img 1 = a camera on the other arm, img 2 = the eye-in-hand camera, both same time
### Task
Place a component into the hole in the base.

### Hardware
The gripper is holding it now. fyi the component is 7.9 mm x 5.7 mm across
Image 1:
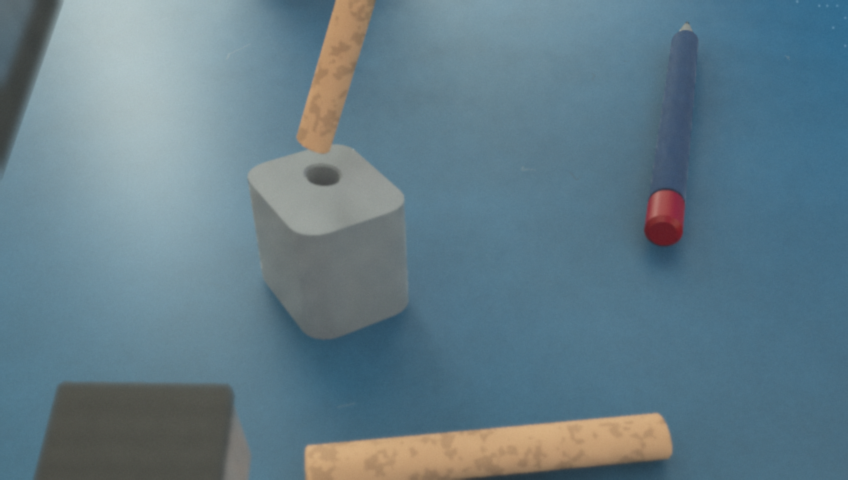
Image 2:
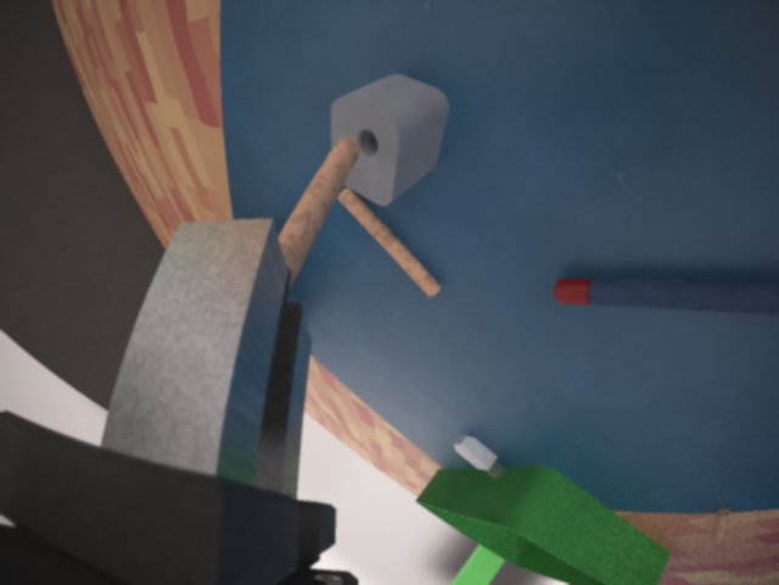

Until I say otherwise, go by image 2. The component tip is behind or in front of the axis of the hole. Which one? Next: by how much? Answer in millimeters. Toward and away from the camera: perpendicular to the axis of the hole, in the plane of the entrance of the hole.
0 mm
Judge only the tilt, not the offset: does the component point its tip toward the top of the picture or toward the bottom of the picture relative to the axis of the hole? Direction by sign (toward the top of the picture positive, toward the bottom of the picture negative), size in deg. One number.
17
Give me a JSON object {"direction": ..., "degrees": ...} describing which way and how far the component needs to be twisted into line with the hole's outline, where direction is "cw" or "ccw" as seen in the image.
{"direction": "cw", "degrees": 5}
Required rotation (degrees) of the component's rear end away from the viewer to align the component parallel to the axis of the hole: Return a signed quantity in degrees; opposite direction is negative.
15
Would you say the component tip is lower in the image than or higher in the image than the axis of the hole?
Higher
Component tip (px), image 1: [312, 145]
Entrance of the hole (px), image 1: [322, 174]
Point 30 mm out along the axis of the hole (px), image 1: [307, 20]
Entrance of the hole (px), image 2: [367, 144]
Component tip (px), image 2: [348, 148]
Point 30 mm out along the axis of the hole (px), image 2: [275, 206]
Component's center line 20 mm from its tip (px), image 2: [316, 203]
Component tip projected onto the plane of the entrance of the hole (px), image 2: [364, 139]
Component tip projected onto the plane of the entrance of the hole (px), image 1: [315, 173]
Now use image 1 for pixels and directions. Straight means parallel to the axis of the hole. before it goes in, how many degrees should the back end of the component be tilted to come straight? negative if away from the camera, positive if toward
+8°
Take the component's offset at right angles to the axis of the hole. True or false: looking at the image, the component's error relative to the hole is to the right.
False
